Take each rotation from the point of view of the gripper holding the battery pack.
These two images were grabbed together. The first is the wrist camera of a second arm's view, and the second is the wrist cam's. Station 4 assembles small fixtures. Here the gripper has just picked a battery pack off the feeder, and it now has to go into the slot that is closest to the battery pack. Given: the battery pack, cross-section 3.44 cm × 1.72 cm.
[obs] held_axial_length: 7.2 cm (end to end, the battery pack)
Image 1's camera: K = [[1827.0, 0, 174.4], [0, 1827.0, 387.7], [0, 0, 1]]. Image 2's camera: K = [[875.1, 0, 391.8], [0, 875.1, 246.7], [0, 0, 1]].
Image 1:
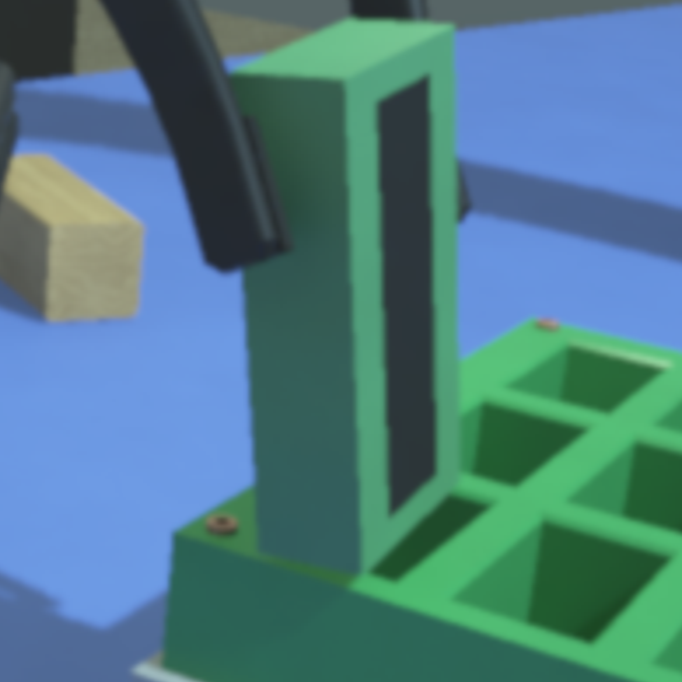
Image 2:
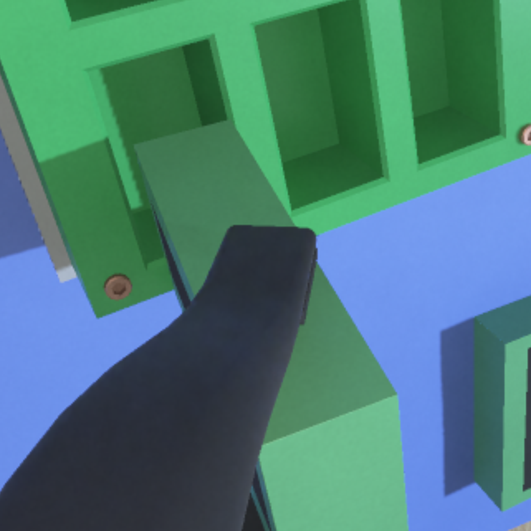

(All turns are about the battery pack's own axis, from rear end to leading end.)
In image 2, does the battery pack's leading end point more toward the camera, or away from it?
away

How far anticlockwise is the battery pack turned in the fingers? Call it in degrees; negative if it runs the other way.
10.3
